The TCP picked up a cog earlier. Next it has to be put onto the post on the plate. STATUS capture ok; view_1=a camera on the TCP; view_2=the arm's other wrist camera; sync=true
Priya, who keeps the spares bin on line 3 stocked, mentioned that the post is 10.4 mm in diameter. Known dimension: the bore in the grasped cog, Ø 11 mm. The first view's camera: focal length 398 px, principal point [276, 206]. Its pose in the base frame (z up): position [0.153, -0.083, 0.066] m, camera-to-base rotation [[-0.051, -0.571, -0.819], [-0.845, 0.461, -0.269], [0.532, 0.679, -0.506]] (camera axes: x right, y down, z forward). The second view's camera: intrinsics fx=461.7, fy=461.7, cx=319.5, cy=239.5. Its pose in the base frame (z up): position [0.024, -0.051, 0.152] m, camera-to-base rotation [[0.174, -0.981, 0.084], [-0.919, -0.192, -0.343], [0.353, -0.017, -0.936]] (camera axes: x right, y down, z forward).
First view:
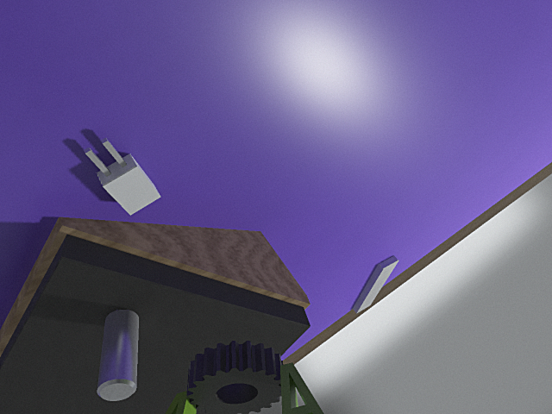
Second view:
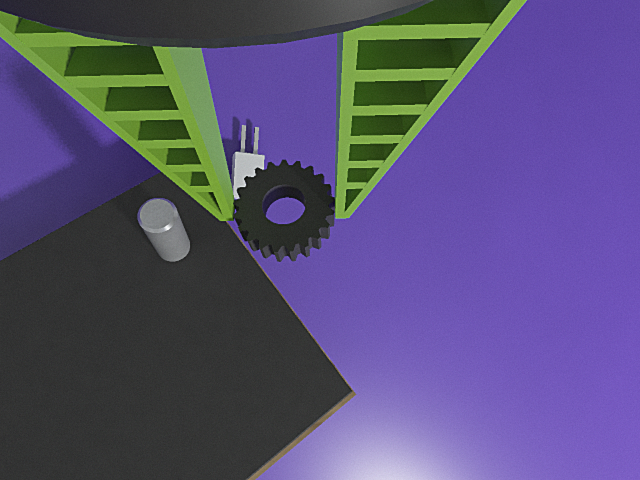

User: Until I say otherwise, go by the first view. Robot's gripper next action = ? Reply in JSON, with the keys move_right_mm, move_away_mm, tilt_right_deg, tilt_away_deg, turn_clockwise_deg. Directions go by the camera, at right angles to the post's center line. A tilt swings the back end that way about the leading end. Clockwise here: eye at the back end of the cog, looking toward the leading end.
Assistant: {"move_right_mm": -32.4, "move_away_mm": 12.2, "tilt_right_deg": 8, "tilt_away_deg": -3, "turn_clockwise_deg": 0}
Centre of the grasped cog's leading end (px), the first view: [236, 367]
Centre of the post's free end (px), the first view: [116, 392]
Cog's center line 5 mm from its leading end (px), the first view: [236, 384]
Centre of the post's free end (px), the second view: [156, 213]
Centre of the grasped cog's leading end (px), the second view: [286, 216]
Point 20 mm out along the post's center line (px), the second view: [138, 178]
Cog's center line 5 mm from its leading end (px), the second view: [284, 208]
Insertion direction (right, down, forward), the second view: [-0.12, 0.35, 0.93]
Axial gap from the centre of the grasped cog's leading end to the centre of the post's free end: 5.5 mm
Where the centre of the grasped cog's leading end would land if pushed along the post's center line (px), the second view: [285, 224]
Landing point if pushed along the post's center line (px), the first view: [233, 350]
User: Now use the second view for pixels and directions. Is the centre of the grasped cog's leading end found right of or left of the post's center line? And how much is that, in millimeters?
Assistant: Right, 33.2 mm
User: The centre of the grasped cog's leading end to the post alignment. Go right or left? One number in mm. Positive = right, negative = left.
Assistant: -33.2
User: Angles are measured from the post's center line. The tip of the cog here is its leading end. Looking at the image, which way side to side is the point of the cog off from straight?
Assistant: Right
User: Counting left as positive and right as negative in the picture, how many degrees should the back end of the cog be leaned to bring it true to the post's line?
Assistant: -8°
